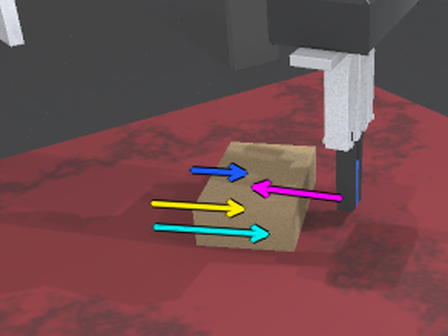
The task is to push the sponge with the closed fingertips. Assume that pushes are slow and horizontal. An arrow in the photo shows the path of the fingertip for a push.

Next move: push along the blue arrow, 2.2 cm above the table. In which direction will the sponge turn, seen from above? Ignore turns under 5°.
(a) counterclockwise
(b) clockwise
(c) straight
b
